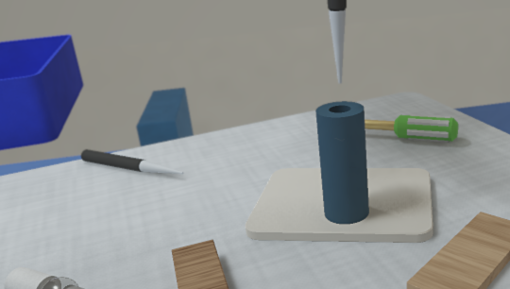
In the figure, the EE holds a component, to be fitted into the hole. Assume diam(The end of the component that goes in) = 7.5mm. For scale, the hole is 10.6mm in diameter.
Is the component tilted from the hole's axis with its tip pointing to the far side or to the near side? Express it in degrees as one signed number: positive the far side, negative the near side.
-2.6
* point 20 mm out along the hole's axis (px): (337, 67)
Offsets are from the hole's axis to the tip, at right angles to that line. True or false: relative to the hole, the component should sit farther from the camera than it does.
True
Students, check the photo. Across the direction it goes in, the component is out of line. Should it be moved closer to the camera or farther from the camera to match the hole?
Farther
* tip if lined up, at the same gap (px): (338, 81)
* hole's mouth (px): (339, 109)
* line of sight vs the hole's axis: 70.9 deg
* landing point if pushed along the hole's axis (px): (341, 111)
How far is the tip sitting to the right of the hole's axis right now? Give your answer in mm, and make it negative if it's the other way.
+0.9
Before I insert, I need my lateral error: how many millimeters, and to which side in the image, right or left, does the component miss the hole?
0.9 mm, right
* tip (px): (340, 83)
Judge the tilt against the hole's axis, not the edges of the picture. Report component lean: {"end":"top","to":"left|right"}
{"end":"top","to":"right"}
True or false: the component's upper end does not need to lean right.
true
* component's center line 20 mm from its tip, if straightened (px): (337, 39)
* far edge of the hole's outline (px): (339, 105)
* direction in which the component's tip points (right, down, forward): [0.04, 0.94, 0.33]
